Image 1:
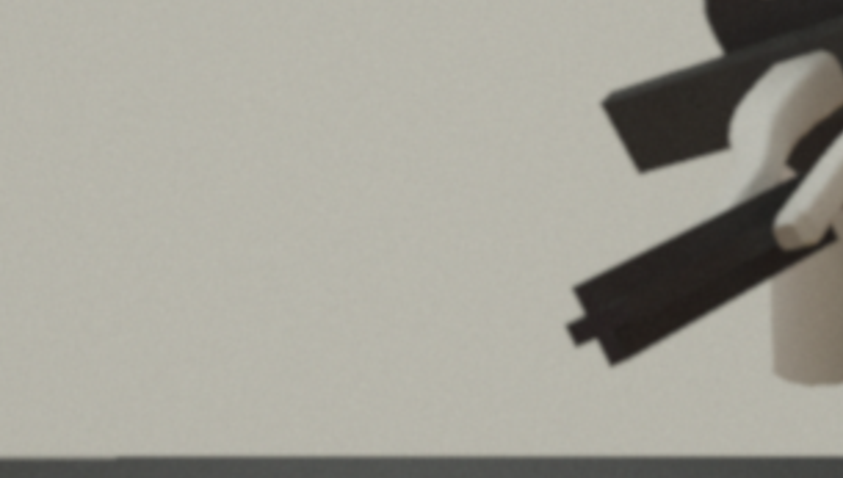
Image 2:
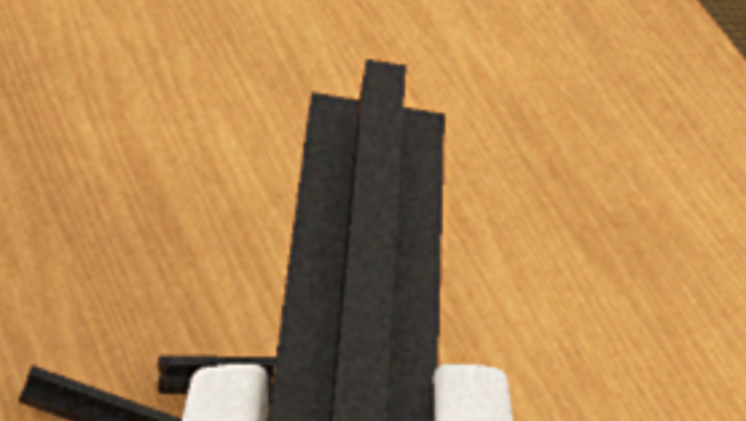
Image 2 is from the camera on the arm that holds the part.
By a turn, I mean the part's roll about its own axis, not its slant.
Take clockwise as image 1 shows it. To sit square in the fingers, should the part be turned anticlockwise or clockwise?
clockwise
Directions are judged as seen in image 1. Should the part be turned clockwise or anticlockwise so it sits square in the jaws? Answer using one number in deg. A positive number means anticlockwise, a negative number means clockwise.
-10
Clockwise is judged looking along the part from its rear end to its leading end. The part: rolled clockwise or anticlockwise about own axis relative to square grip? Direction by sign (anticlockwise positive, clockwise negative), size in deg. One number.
-10
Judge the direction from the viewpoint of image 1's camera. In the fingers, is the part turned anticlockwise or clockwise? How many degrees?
10° anticlockwise
